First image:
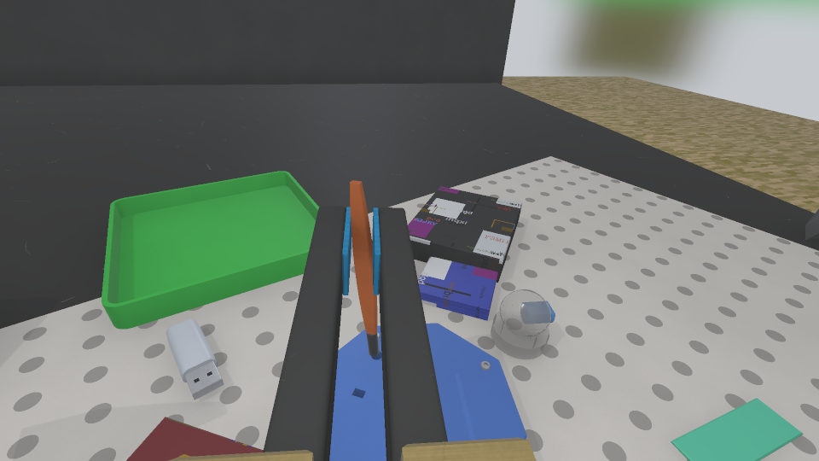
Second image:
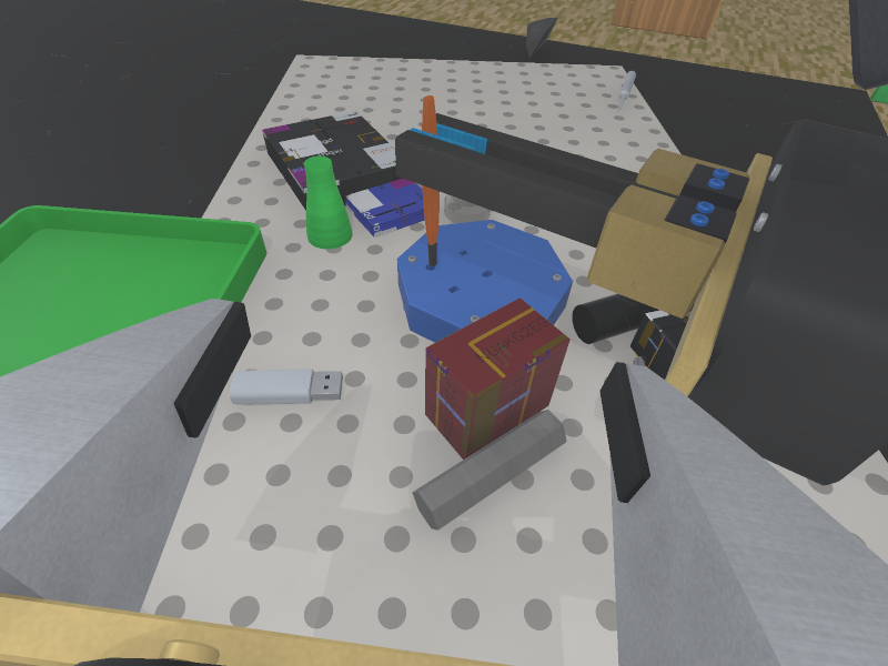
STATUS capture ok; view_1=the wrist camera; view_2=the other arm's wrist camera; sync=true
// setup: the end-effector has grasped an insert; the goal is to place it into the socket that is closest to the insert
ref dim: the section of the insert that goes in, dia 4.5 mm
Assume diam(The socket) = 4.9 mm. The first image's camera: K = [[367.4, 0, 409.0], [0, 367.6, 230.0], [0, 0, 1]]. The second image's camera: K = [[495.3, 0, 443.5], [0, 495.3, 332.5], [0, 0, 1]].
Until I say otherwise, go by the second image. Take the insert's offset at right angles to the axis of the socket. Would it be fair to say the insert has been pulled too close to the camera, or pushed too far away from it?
pulled
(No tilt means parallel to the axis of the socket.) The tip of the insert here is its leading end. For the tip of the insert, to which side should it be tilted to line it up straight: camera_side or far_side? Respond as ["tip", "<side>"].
["tip", "camera_side"]
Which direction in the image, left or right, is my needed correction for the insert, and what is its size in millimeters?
Left, 1.2 mm
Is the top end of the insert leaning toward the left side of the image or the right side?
Left side
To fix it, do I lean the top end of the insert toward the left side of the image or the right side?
Right side
